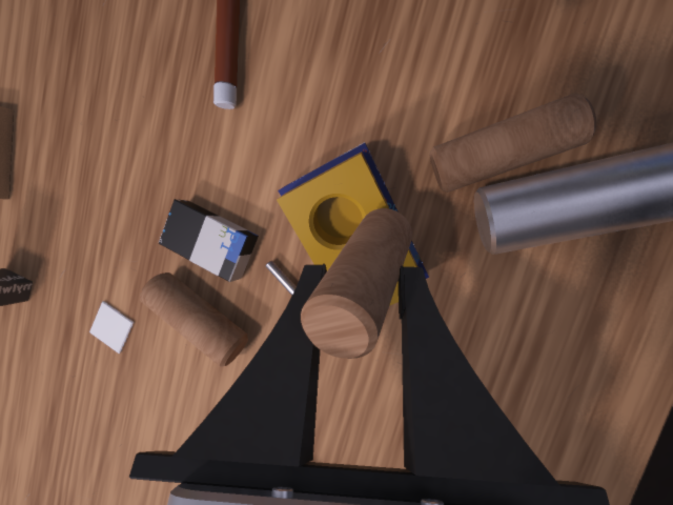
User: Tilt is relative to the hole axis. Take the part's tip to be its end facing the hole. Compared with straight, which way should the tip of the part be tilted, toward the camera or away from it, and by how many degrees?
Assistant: Away from the camera, 11°

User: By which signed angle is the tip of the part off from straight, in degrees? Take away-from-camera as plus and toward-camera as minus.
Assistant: -11°

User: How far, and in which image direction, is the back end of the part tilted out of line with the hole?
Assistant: 14° to the left

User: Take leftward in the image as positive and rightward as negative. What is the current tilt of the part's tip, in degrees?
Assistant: -14°

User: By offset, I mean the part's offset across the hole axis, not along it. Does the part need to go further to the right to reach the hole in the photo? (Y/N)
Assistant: N
